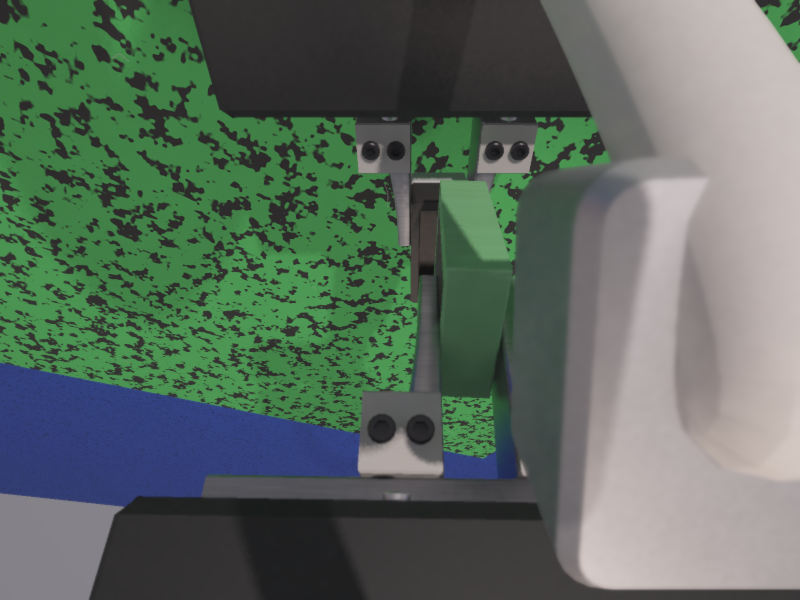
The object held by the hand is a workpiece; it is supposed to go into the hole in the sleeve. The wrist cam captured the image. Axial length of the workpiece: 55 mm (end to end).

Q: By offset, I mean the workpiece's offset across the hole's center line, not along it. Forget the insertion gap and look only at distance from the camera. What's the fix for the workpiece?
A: Move it away from the camera.
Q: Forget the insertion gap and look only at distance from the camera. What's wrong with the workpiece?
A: Too close to the camera.
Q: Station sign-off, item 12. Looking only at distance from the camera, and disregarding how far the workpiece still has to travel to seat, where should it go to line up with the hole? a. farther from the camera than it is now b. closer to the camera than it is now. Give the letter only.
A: a
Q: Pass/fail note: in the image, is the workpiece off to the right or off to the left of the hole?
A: Off to the right
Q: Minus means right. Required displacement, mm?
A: 7.4 mm
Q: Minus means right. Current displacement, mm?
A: -7.4 mm
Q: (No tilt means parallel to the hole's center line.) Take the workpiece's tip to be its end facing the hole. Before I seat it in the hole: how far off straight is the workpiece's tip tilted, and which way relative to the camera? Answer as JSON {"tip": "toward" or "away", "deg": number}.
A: {"tip": "away", "deg": 6.5}
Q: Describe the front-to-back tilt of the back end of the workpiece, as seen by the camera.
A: Leaning toward the camera
